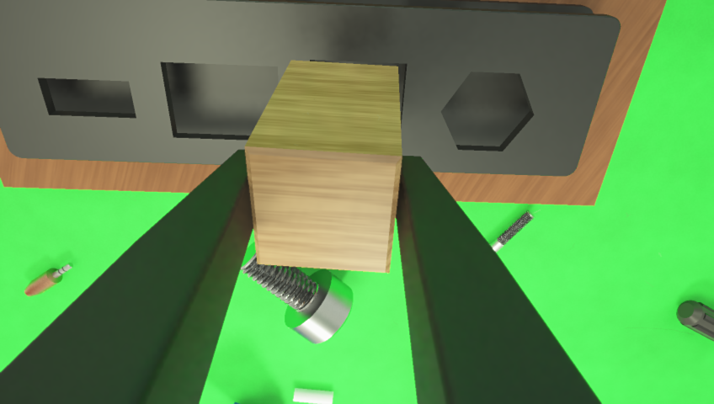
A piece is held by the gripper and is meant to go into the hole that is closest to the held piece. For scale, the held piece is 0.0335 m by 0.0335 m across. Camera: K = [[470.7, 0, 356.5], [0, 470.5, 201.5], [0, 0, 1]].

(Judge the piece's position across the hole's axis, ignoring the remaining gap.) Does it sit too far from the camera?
No.
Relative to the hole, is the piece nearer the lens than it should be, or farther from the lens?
Nearer
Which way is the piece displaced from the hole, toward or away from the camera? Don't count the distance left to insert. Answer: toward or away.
toward
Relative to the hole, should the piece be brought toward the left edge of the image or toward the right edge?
It should be brought toward the right edge.
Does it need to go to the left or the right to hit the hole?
right
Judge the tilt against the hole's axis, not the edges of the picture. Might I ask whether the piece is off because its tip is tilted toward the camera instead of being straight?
Yes
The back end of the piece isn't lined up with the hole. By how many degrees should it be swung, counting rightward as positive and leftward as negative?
+4°
